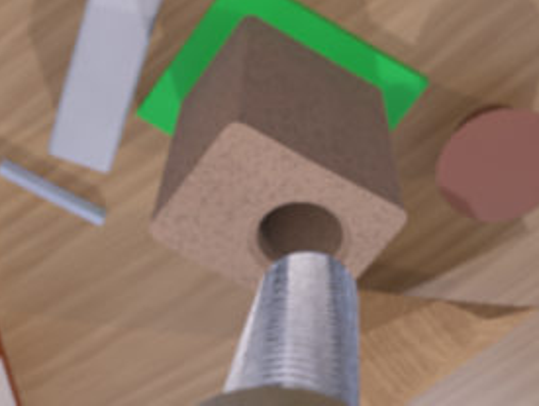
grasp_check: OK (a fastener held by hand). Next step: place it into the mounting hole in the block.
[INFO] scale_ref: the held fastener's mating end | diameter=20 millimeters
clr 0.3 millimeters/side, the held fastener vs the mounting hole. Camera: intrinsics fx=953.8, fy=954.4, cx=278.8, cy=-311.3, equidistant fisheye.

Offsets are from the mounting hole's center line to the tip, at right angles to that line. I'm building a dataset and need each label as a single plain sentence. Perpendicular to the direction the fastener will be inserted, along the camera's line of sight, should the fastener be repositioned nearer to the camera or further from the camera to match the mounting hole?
It should be repositioned further from the camera.
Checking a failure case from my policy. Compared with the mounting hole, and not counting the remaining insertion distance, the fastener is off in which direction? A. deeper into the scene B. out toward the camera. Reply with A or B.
B
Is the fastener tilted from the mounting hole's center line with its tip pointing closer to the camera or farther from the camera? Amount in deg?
farther, 21°
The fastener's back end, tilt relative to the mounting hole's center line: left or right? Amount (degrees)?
left, 3°
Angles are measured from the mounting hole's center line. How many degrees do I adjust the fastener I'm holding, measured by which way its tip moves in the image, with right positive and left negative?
-3°
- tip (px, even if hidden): (308, 293)
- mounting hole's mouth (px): (299, 240)
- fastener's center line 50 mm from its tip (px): (295, 381)
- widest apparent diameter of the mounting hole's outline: 88 px
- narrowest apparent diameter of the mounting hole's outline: 67 px
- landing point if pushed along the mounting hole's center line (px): (307, 214)
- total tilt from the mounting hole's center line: 21°
